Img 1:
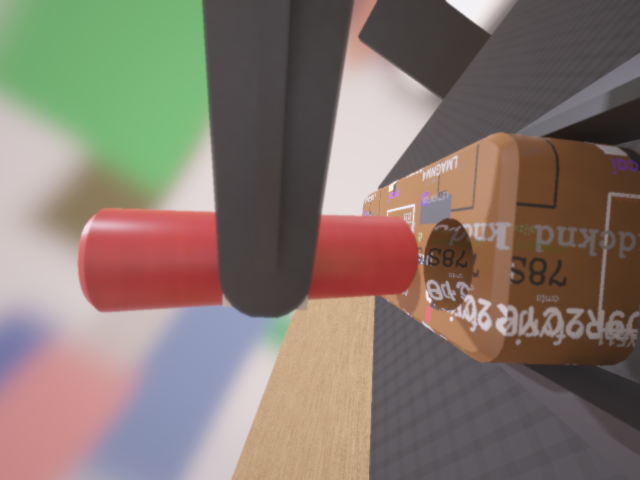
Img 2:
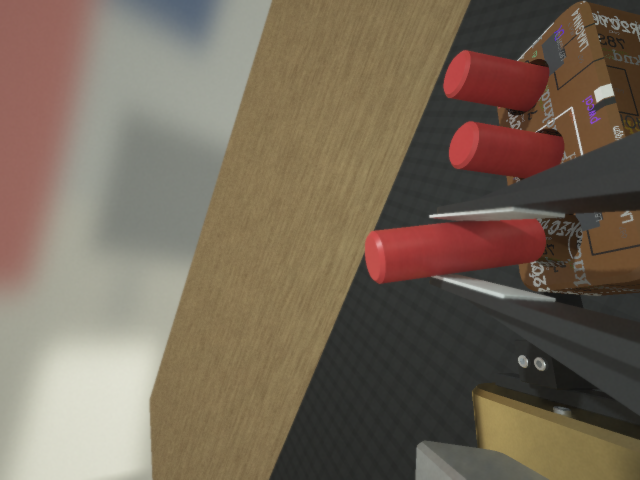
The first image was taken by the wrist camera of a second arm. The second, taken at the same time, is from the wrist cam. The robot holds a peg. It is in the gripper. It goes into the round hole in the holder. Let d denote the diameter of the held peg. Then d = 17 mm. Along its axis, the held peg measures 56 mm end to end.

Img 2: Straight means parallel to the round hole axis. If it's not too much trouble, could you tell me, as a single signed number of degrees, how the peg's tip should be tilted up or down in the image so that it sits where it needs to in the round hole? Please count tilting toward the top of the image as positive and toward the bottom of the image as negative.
-12°
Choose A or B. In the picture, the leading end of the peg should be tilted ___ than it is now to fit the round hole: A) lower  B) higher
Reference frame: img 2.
A
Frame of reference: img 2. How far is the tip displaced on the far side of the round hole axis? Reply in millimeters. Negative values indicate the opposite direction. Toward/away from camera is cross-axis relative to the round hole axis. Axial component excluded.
-1.9
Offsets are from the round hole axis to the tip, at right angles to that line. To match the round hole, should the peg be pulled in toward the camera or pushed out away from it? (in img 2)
Pushed out
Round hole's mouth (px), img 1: [444, 264]
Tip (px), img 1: [398, 255]
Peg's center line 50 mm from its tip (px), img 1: [139, 259]
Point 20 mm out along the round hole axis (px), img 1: [359, 258]
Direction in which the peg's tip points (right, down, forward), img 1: [0.95, 0.00, 0.30]
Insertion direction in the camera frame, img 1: [0.99, 0.07, 0.11]
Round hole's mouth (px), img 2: [551, 237]
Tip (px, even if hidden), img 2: [526, 238]
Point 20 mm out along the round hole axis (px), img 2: [501, 232]
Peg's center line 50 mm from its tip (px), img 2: [389, 255]
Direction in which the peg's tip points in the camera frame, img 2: [0.98, -0.11, 0.14]
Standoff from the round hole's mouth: 11.8 mm
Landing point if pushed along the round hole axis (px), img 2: [556, 241]
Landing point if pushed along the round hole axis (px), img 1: [449, 258]
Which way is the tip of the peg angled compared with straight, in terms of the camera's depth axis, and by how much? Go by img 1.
Away from the camera, 11°
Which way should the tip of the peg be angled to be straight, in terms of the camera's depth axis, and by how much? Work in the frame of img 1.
Toward the camera, 11°
